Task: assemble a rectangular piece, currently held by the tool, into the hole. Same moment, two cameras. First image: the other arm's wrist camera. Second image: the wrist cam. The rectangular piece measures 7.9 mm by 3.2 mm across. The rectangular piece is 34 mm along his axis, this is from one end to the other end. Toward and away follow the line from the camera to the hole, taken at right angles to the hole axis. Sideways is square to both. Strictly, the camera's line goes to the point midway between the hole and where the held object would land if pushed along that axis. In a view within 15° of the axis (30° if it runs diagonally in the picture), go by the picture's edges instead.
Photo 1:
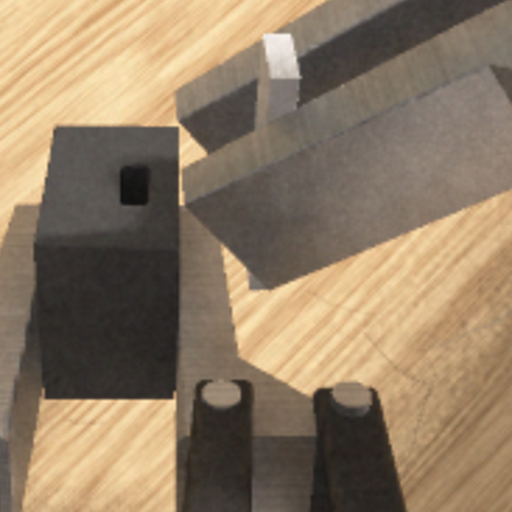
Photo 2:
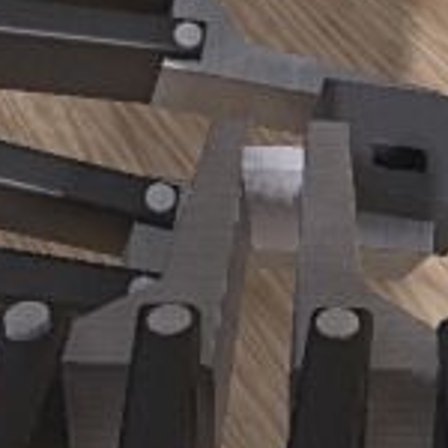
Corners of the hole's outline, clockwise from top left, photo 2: [374, 141], [427, 148], [426, 172], [372, 165]
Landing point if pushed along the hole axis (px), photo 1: [258, 270]
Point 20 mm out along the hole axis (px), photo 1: [133, 61]
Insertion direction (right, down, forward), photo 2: [-0.18, 0.48, 0.86]
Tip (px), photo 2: [280, 240]
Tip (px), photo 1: [258, 266]
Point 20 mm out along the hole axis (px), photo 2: [425, 108]
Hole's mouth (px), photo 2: [400, 157]
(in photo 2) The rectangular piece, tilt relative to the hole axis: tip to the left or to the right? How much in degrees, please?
Right, 7°
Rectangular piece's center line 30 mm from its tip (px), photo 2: [273, 169]
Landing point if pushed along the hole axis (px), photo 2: [279, 241]
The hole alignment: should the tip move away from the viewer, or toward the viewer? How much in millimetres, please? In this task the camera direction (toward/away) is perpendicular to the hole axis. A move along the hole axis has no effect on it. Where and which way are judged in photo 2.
Away, 21.4 mm
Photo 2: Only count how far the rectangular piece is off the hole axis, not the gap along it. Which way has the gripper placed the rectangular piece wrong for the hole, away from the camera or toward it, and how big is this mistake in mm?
Toward the camera, 21.4 mm.
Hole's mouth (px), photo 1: [133, 183]
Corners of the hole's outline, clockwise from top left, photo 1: [120, 164], [149, 165], [148, 203], [117, 203]
